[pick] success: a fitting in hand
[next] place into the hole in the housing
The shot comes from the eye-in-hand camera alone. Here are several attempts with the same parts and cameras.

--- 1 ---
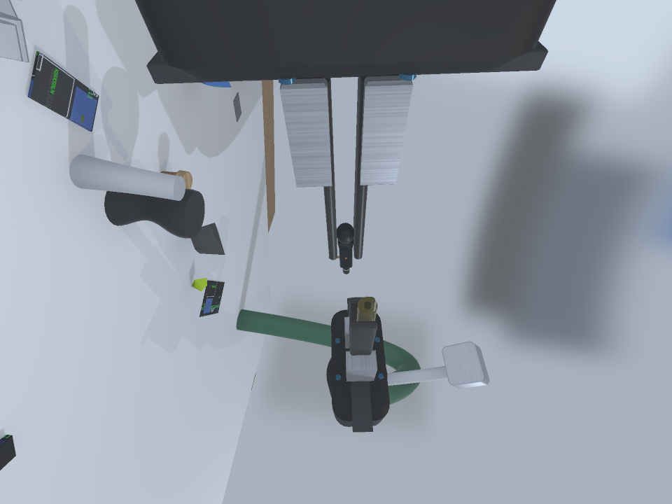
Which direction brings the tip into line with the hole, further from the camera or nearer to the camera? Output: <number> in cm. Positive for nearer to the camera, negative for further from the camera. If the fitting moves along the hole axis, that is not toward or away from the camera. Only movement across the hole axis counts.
+2.37

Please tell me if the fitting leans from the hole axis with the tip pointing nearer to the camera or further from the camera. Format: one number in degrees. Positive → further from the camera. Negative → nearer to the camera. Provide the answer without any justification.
+2
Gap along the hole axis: 0.06 cm

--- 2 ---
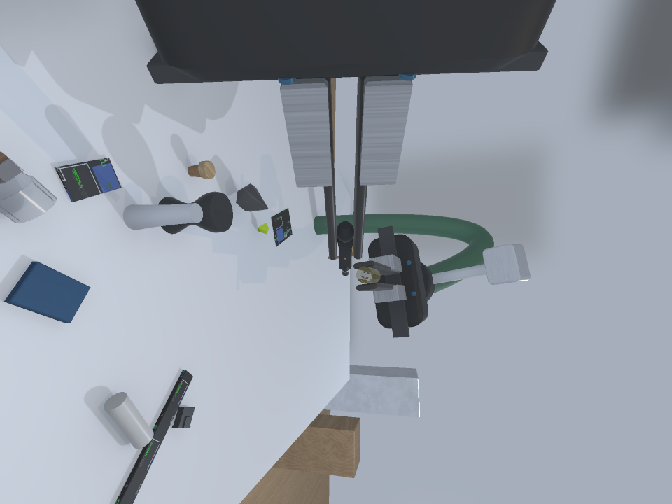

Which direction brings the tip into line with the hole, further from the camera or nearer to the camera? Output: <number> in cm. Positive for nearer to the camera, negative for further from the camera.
+0.46

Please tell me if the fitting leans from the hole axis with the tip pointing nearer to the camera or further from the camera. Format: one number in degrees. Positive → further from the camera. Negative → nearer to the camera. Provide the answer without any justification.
+15
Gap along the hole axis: 2.64 cm

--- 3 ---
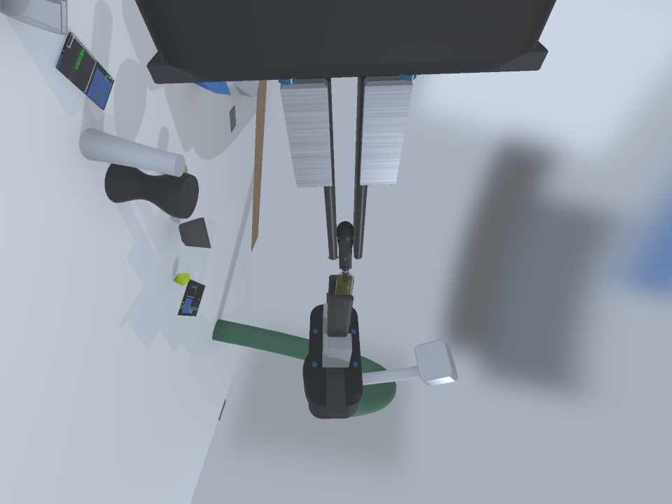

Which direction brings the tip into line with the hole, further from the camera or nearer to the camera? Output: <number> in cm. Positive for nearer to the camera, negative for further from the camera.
-0.11

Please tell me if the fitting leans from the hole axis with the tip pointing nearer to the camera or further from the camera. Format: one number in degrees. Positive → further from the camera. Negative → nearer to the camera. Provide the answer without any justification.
+5
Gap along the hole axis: 0.74 cm

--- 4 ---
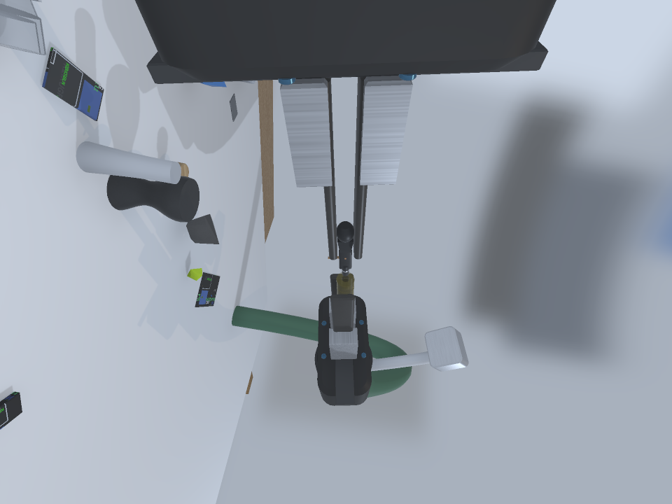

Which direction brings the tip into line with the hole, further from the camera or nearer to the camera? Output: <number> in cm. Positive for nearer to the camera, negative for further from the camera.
0.00

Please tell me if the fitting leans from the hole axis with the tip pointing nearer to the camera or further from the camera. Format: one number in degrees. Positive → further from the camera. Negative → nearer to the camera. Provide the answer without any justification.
0
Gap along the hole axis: 0.70 cm

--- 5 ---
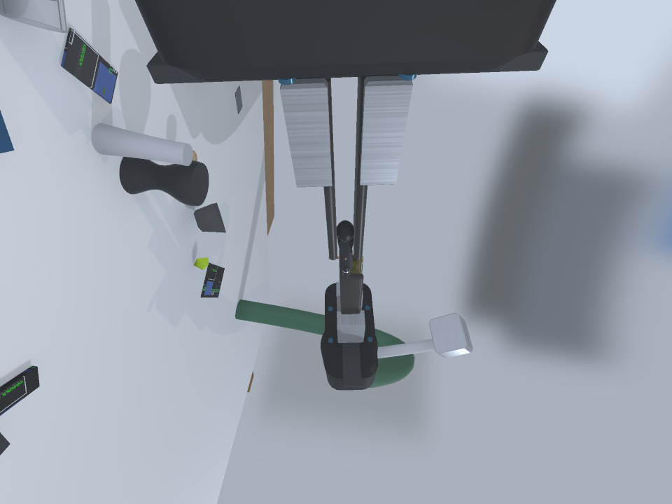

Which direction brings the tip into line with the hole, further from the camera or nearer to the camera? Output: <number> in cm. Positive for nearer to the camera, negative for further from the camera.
-1.51

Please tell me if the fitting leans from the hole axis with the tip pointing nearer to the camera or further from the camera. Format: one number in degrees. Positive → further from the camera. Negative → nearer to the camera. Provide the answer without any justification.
-1
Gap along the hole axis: 0.22 cm

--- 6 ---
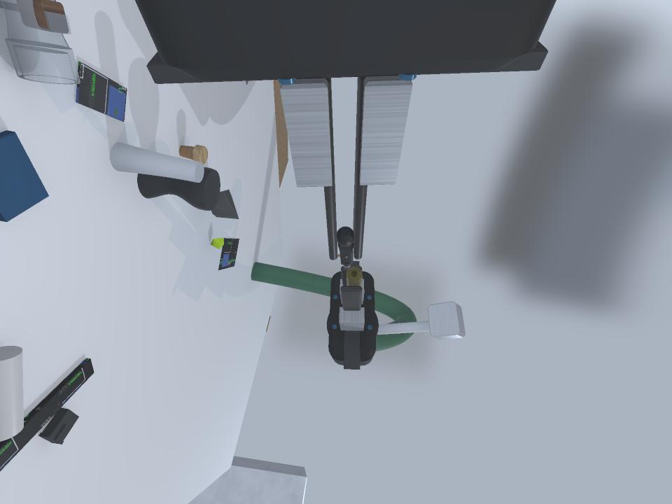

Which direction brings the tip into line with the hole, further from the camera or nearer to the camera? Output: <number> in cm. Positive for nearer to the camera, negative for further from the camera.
-0.62

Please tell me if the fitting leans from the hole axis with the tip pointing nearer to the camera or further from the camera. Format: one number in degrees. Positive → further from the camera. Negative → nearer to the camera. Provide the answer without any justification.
0
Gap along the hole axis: 2.81 cm
